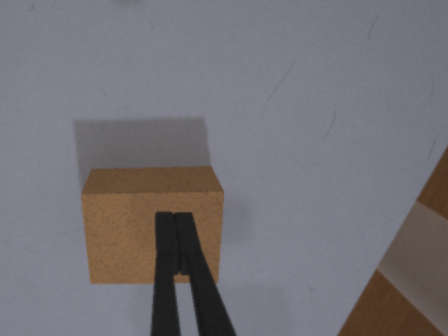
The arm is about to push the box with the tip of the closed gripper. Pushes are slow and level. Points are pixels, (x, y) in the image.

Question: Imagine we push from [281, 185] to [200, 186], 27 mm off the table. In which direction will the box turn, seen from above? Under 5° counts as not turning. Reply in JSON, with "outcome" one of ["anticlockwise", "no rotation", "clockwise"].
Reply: {"outcome": "anticlockwise"}
